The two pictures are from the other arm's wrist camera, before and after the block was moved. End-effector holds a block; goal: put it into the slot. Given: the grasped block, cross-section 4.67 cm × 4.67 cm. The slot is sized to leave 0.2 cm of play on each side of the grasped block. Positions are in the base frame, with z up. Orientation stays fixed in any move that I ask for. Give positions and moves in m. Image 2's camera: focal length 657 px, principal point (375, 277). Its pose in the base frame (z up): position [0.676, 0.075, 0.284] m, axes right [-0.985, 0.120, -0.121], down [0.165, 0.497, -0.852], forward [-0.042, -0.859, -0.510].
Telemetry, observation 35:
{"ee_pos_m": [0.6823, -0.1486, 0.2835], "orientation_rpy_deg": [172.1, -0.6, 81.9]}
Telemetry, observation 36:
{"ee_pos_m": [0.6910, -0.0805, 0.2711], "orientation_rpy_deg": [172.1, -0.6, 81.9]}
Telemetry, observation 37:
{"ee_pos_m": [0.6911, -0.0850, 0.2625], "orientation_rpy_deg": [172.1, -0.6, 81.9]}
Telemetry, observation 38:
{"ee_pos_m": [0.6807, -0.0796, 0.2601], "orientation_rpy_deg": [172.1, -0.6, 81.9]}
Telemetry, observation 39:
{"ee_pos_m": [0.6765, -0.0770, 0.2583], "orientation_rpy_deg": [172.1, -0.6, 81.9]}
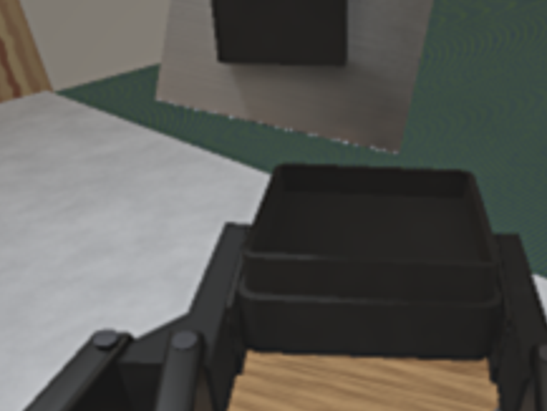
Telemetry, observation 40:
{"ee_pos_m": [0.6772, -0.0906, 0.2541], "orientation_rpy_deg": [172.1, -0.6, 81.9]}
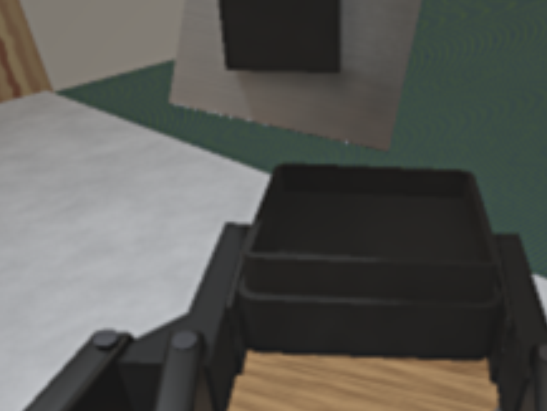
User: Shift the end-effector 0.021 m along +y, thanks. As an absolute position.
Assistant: [0.6772, -0.0696, 0.2541]
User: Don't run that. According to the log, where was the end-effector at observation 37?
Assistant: [0.6911, -0.0850, 0.2625]
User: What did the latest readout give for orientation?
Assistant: [172.1, -0.6, 81.9]
